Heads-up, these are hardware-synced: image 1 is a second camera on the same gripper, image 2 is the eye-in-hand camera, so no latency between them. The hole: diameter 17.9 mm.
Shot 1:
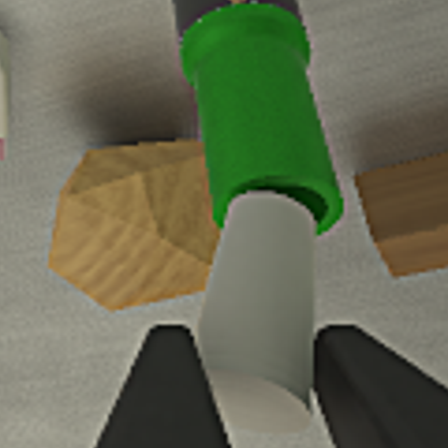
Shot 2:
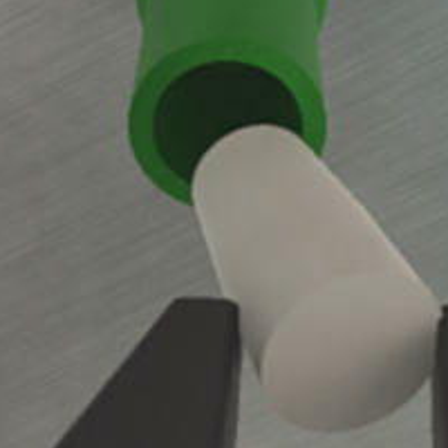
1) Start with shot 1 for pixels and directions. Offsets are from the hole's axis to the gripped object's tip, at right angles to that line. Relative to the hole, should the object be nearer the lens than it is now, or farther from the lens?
Farther
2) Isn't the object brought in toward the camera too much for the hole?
Yes
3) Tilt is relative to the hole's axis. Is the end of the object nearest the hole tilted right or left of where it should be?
right
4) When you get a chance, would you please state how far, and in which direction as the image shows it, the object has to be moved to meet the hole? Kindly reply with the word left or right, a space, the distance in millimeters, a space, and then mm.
right 1.3 mm
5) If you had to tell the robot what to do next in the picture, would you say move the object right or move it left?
I'd say move it right.
